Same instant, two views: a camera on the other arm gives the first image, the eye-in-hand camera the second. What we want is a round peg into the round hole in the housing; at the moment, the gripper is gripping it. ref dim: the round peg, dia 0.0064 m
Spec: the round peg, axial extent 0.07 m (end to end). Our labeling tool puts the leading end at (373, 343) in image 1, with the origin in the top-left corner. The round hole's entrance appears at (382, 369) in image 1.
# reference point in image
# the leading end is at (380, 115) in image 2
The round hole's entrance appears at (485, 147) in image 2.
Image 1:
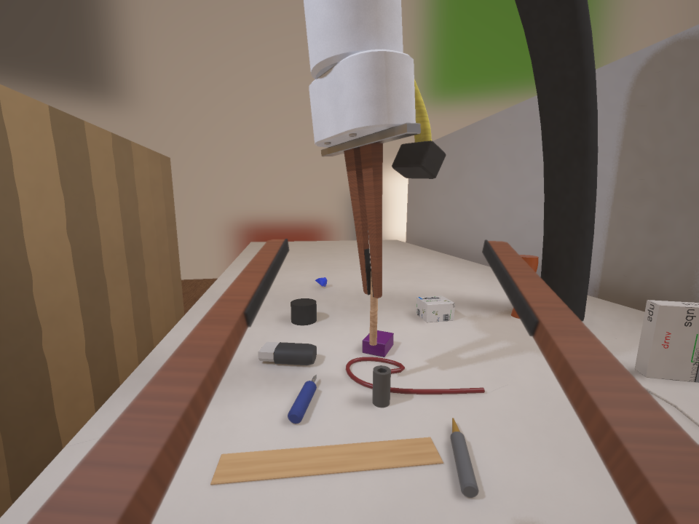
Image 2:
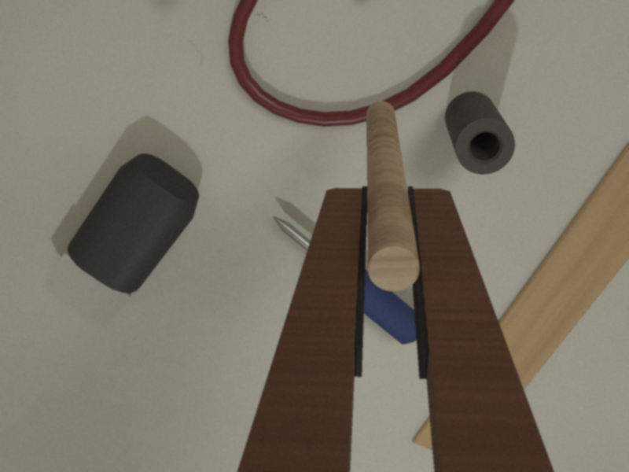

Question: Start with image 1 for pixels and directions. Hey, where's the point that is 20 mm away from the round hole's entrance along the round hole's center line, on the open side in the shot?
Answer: (382, 346)
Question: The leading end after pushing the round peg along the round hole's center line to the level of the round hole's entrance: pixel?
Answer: (372, 354)
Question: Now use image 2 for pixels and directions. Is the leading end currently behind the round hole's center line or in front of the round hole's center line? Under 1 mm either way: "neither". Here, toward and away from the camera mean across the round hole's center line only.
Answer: in front
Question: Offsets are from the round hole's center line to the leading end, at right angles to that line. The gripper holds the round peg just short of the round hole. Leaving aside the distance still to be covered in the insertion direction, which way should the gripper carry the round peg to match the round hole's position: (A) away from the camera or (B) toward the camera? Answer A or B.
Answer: A
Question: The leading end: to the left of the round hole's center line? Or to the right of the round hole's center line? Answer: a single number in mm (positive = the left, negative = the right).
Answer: +20.8
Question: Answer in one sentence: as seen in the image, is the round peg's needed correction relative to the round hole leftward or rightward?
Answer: Its needed correction is rightward.
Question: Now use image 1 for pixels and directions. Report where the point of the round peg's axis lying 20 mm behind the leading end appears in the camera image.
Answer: (373, 321)
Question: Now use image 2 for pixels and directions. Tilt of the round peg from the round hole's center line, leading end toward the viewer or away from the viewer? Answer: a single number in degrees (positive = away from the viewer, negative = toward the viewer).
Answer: -1
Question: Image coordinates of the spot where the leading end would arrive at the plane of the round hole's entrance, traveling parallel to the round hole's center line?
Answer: (380, 104)
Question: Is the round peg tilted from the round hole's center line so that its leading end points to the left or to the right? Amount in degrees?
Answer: 1° left
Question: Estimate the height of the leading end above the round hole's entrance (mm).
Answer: 9.4
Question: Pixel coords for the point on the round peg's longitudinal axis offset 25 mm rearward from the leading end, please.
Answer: (383, 151)
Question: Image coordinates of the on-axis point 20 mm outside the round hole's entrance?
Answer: (499, 175)
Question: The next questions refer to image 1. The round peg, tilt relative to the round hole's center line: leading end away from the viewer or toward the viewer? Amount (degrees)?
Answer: 1° away
